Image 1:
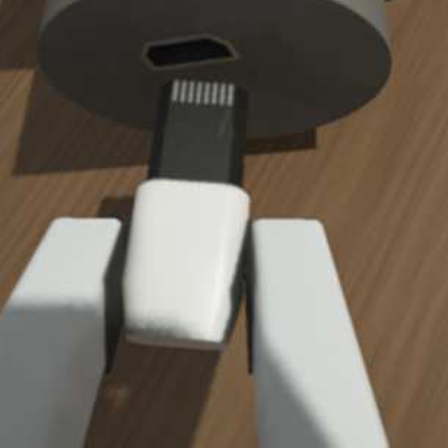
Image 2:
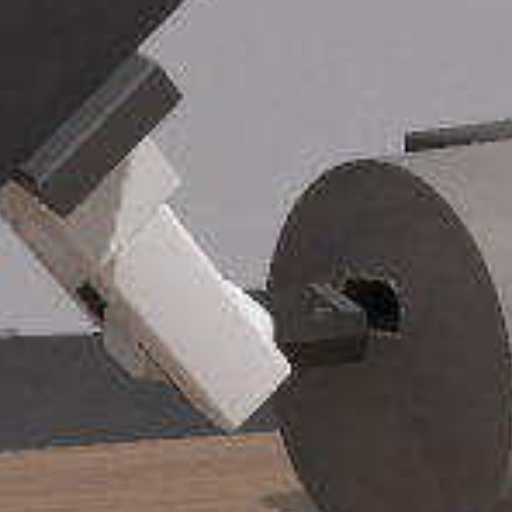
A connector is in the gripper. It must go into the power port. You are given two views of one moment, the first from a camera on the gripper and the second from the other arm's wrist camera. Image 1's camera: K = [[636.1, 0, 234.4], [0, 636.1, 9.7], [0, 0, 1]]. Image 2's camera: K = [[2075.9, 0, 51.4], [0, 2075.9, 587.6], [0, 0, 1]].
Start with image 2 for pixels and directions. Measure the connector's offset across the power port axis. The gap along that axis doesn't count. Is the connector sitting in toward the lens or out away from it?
in

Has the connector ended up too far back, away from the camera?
No

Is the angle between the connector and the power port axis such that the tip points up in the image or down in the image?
down

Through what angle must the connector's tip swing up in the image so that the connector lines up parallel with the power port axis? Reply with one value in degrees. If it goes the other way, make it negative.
4

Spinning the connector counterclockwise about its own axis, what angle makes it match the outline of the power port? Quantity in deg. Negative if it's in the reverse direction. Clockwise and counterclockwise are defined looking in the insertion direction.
20

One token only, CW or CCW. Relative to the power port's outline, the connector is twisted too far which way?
CW

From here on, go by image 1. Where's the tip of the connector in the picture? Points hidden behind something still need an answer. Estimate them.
(204, 90)

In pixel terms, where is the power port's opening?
(186, 52)

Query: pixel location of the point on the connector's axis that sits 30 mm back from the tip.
(183, 291)

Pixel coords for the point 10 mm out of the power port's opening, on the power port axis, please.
(182, 108)

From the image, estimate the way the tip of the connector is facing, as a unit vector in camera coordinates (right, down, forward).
[0.07, -0.81, 0.58]

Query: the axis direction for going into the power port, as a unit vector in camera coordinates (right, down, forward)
[0.02, -0.84, 0.54]

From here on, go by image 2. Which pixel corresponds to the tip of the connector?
(343, 319)

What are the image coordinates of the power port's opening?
(369, 304)

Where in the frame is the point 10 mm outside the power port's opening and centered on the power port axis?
(313, 314)

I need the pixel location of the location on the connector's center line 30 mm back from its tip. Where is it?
(163, 334)

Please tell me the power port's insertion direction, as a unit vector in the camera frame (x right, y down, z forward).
[0.88, -0.20, 0.43]

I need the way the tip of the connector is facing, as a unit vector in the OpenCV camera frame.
[0.90, -0.13, 0.43]

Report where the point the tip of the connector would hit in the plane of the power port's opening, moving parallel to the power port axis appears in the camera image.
(383, 312)

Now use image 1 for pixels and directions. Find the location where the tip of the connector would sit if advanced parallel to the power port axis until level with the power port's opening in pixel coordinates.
(206, 52)

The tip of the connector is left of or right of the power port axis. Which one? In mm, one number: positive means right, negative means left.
3.4

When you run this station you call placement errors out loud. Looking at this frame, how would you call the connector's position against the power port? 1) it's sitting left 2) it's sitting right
2
